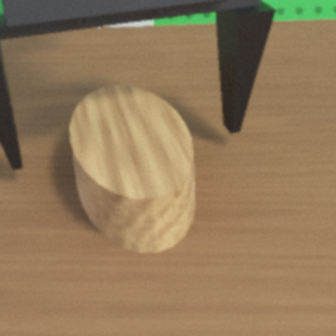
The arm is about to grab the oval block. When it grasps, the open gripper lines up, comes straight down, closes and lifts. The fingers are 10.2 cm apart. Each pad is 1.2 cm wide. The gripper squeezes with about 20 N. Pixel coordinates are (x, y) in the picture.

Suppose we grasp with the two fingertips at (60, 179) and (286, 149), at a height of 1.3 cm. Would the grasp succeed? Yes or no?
Yes
